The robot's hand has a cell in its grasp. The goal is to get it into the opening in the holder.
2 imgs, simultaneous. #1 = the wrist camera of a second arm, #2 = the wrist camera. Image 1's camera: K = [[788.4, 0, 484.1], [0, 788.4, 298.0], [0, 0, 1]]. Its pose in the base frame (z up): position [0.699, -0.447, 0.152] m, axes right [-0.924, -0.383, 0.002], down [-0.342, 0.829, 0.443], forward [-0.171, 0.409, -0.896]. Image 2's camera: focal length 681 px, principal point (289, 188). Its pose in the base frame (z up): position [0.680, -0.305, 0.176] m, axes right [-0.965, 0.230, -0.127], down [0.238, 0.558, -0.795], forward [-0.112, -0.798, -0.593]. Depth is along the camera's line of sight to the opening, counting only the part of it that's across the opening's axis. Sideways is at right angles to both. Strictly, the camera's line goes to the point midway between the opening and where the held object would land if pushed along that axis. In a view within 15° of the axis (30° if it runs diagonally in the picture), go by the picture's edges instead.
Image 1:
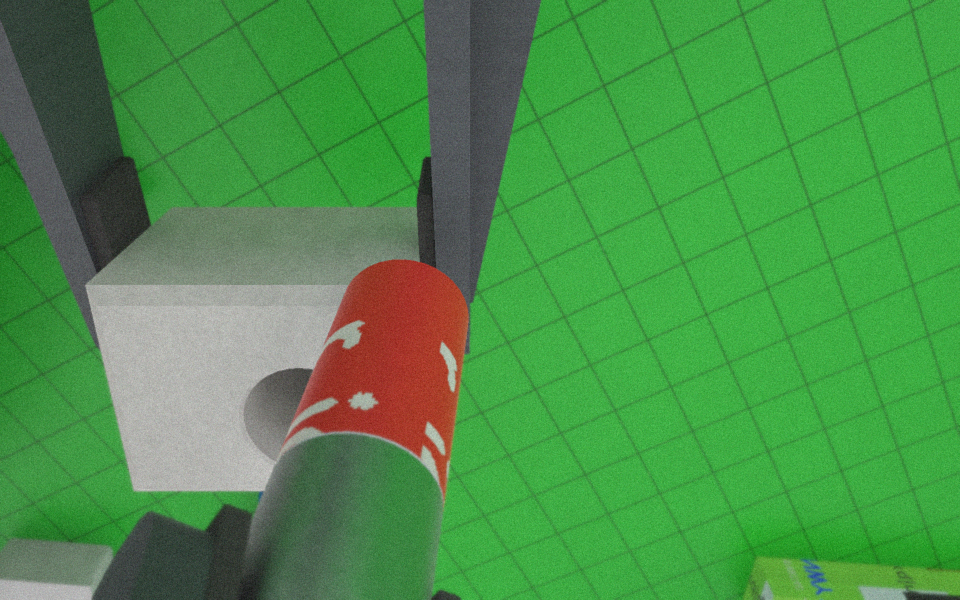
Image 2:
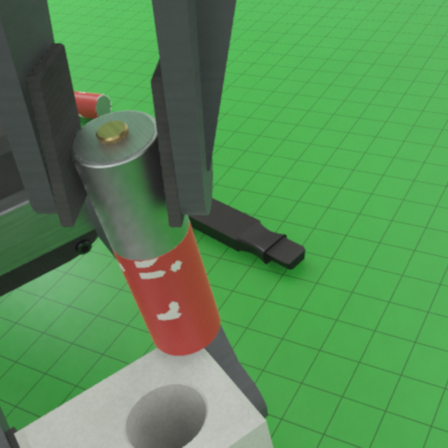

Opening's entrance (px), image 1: (304, 422)
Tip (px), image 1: (405, 313)
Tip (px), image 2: (186, 327)
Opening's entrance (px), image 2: (165, 416)
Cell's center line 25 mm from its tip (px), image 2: (155, 244)
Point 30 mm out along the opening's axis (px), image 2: (118, 300)
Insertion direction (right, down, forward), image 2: [0.14, 0.80, 0.58]
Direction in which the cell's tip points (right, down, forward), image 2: [0.13, 0.73, 0.67]
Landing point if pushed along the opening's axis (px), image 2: (187, 331)
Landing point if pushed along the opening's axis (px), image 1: (406, 308)

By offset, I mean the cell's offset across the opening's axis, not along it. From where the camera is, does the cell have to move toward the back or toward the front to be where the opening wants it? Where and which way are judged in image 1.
back

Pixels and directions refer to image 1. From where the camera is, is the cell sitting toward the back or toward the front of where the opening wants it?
front

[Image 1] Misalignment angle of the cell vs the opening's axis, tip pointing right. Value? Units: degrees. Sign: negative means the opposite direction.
+1

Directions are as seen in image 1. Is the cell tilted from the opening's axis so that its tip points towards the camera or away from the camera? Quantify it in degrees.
6° towards

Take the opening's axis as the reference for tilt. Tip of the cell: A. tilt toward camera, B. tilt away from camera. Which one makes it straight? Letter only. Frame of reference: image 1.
B
